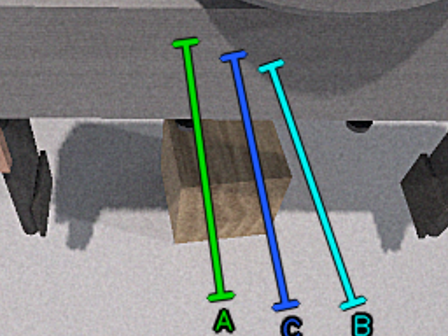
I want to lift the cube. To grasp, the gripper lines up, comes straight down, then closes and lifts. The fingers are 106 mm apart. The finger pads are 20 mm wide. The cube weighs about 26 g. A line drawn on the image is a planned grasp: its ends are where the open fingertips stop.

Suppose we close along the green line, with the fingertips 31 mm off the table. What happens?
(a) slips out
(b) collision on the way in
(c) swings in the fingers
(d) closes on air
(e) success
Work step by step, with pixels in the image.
Open fingertips: (185, 42) and (221, 296)
Way in: clear.
The fingers overlap it by 4 mm from their tips.
Width at the pads: 36 mm
Once gripped, the pads press on it head-on.
Weight: about 26 g
Center of mass: (218, 171), 8 mm horizontally from the middle of where it's gripped
The pads can hold that.
Answer: e
